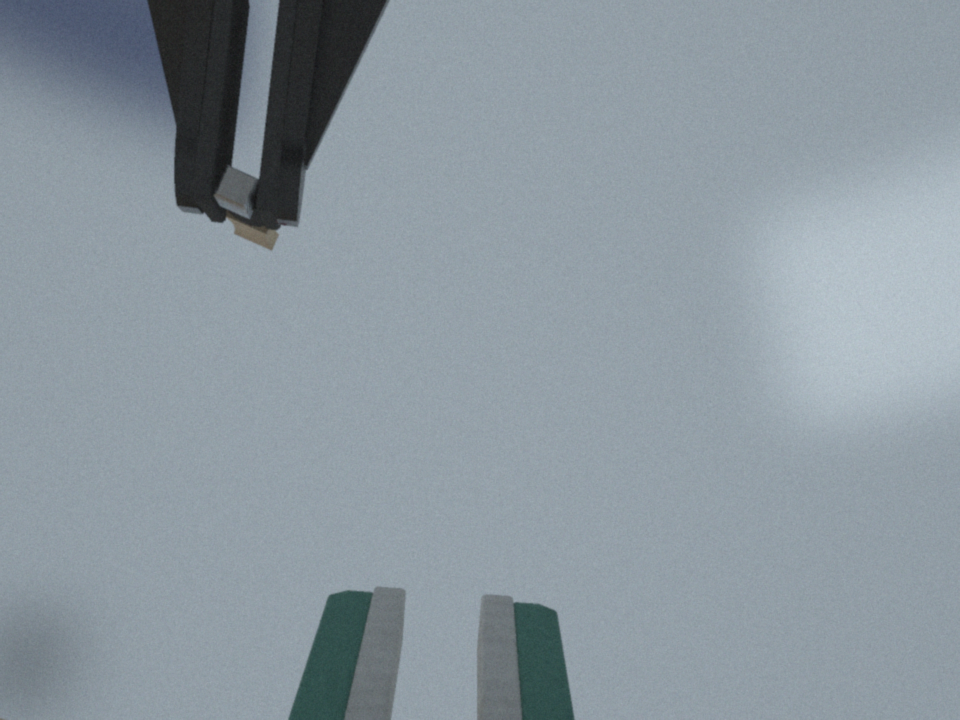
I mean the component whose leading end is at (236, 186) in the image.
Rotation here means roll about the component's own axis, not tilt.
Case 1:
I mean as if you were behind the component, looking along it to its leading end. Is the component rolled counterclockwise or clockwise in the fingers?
Counterclockwise
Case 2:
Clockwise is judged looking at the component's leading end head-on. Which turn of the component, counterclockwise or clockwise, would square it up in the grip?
Counterclockwise
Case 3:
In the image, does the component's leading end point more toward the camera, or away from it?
Toward
